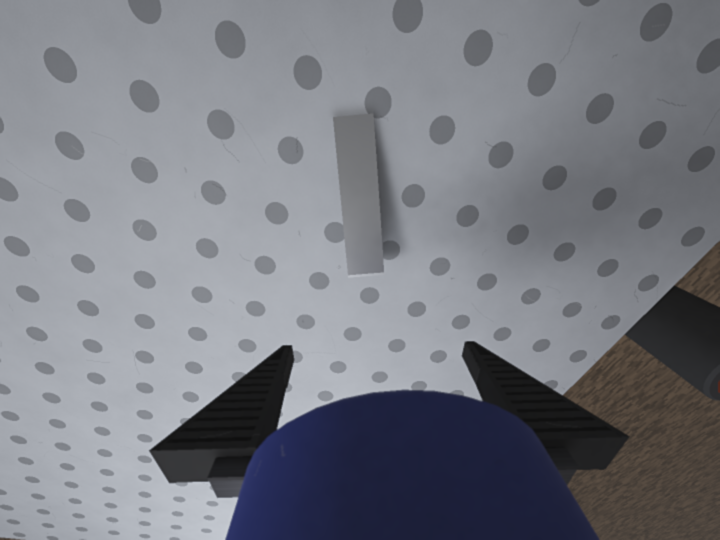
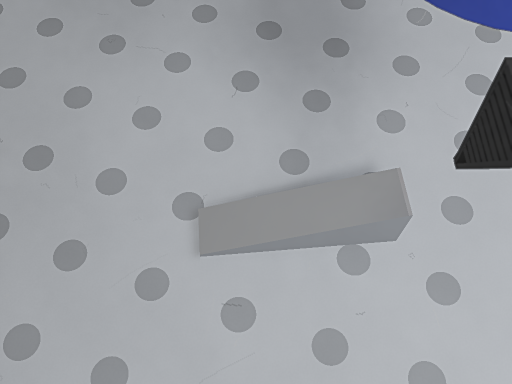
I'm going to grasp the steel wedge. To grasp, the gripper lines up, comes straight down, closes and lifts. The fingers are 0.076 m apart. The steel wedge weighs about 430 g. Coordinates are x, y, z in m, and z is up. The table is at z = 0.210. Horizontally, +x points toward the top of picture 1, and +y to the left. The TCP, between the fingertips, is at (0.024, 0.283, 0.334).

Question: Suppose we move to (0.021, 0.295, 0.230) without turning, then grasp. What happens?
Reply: It's held firmly, and lifts cleanly.

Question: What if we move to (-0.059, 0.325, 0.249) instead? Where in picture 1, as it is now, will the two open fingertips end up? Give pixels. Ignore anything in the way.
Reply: (274, 353) and (362, 350)
